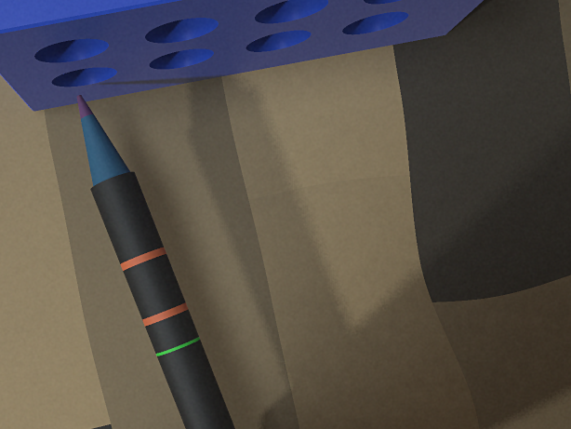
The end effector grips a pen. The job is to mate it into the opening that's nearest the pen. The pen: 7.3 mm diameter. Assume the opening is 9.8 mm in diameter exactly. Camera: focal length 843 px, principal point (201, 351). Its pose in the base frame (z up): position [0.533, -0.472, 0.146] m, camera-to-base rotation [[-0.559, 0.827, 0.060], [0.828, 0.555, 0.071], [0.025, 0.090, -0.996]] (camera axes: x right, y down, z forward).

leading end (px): (78, 95)
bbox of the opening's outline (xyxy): [51, 67, 116, 86]
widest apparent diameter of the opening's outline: 66 px
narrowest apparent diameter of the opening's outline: 16 px
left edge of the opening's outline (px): (51, 82)
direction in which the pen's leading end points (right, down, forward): [-0.36, -0.93, -0.08]
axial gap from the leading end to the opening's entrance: 0.002 m
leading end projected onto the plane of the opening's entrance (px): (76, 84)

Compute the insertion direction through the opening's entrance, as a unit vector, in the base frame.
[-0.71, -0.70, 0.00]

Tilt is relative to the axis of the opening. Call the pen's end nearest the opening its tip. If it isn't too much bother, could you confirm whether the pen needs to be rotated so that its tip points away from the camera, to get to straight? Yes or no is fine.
No

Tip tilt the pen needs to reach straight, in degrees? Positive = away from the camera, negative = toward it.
-1.5°

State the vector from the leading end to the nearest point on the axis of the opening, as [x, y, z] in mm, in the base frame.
[-1.1, 1.1, 3.3]

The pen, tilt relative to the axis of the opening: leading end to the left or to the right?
left

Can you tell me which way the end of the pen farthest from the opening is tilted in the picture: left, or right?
Right

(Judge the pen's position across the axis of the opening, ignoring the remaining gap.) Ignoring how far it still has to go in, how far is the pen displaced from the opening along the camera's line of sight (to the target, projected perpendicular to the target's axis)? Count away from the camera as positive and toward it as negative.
+3 mm

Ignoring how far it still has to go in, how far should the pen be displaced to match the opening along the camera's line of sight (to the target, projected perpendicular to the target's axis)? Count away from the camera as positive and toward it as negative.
-3 mm
